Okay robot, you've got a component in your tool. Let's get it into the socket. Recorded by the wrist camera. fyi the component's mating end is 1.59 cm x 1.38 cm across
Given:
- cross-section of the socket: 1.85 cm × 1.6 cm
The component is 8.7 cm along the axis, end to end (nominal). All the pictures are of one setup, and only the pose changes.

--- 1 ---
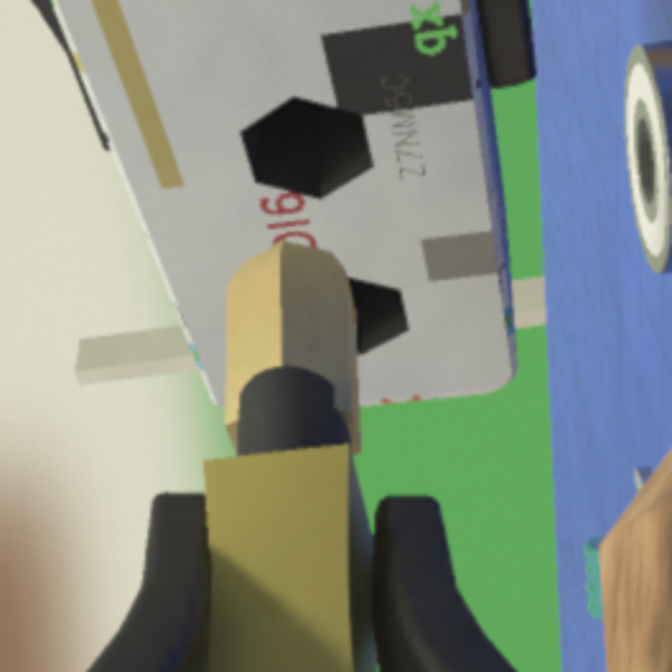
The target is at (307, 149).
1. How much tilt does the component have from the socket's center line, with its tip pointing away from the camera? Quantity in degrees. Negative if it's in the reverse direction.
-2
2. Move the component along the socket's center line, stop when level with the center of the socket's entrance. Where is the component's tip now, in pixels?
(296, 125)

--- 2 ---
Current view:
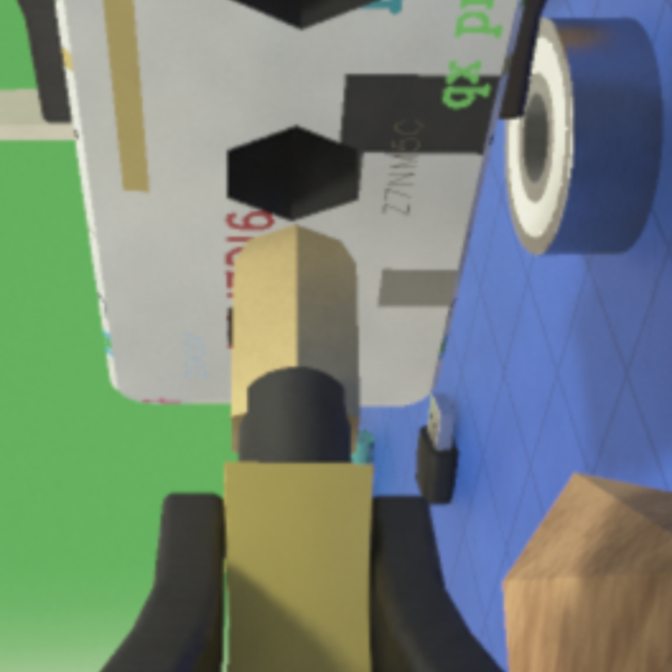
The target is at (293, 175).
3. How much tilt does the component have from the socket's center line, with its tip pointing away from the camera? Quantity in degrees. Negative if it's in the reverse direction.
0
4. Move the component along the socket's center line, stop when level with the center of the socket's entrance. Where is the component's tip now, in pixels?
(293, 175)

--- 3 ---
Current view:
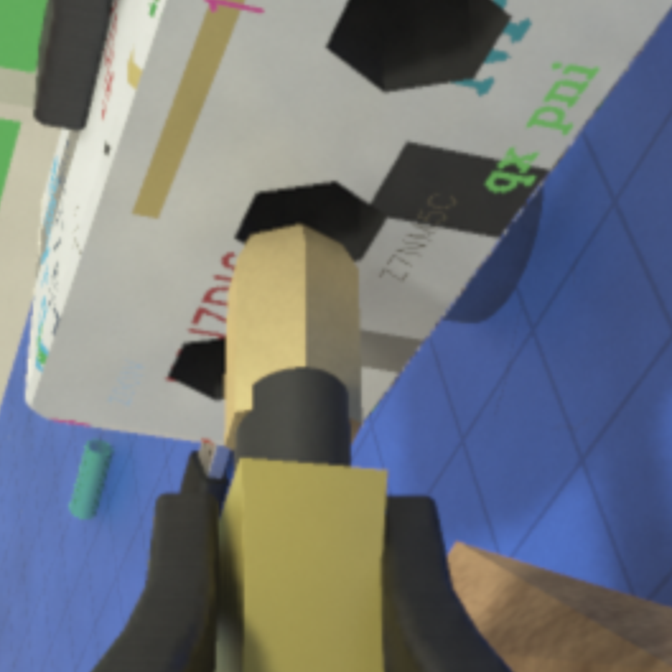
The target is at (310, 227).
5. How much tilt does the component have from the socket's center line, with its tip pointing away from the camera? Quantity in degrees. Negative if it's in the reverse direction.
0
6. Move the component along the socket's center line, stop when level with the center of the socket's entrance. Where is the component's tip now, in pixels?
(291, 228)

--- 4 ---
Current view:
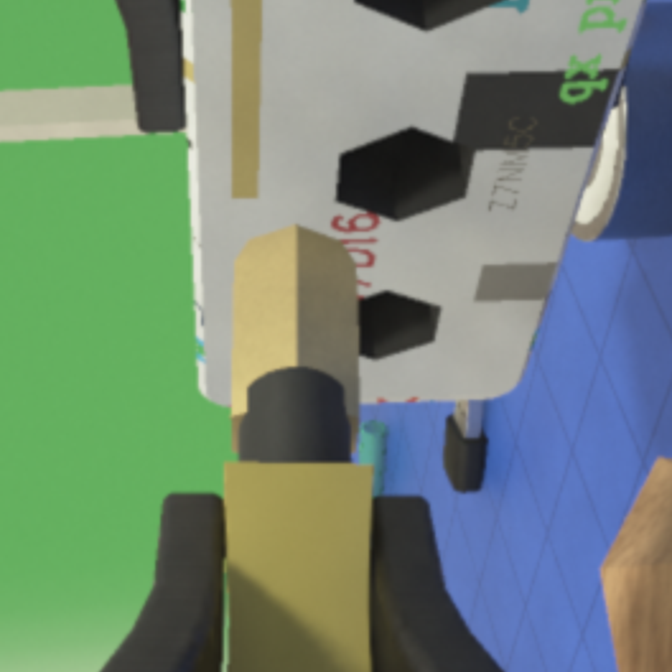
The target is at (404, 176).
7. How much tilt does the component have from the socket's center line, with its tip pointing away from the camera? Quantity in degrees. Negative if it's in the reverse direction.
1
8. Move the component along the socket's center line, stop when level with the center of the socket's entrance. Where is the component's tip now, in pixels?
(289, 178)

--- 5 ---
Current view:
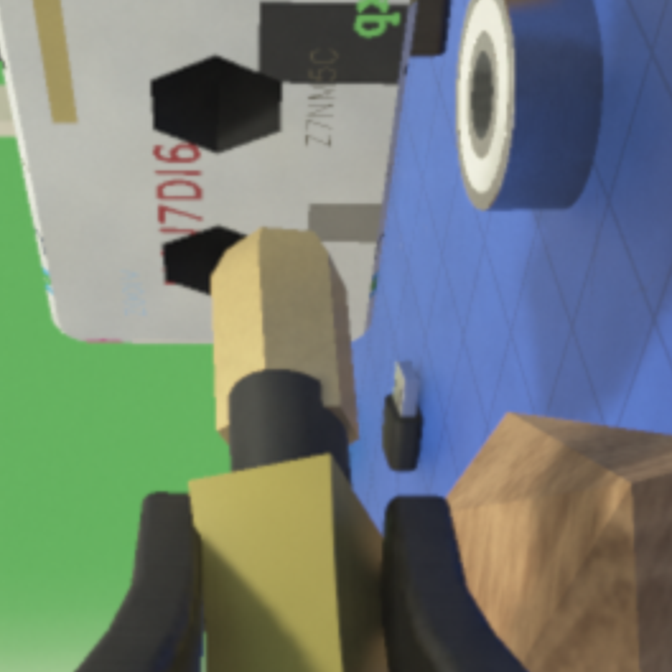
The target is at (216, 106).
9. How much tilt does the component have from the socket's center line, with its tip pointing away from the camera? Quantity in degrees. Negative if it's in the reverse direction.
0
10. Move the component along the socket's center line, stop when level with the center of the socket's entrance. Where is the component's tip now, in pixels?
(278, 102)

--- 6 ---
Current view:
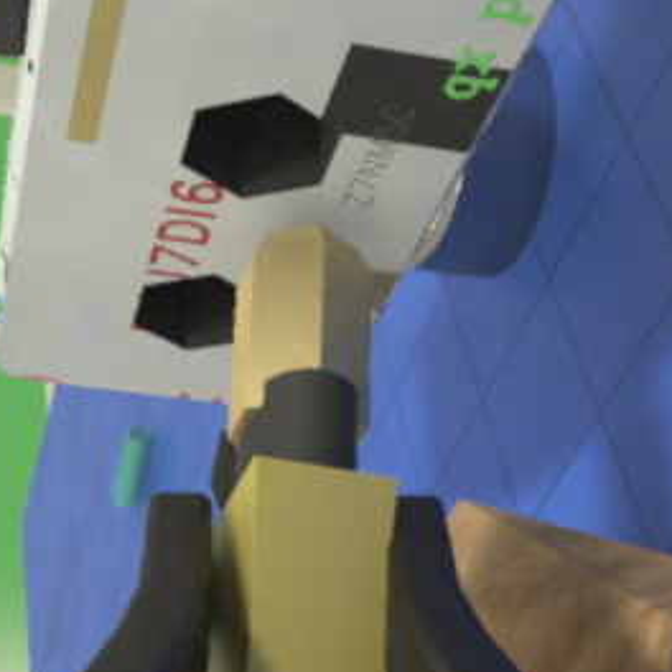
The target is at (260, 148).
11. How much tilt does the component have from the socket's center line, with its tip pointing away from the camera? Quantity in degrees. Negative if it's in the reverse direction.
0
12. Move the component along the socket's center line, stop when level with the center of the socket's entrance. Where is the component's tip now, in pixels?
(305, 231)

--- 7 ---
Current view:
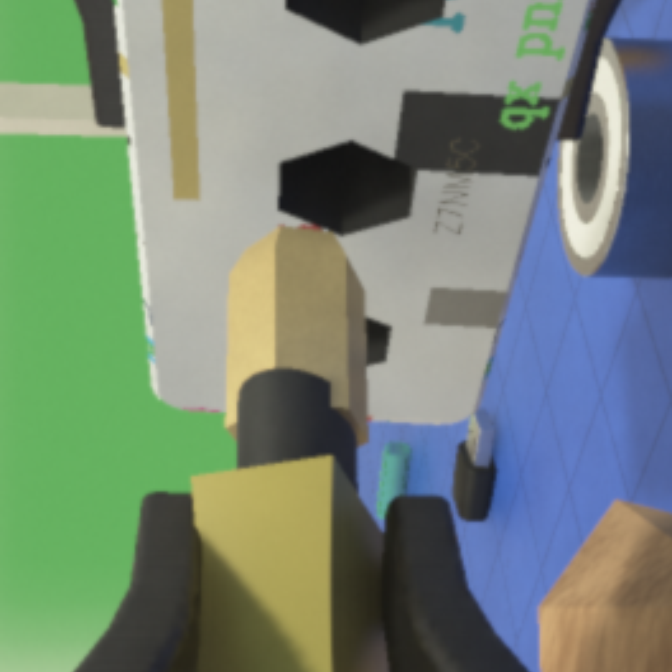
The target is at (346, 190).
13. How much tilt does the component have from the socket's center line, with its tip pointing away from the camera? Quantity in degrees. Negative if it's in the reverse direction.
0
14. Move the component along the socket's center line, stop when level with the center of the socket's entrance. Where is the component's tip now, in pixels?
(300, 191)

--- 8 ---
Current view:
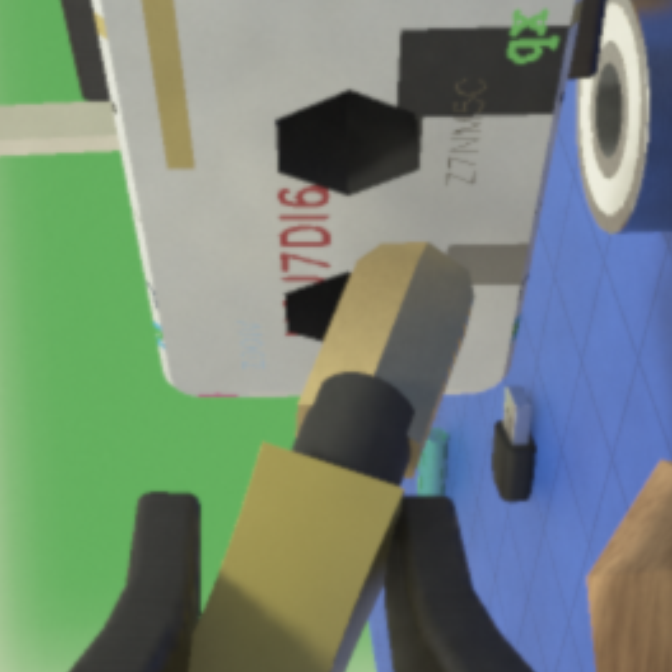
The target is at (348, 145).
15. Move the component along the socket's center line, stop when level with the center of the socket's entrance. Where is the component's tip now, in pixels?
(419, 210)
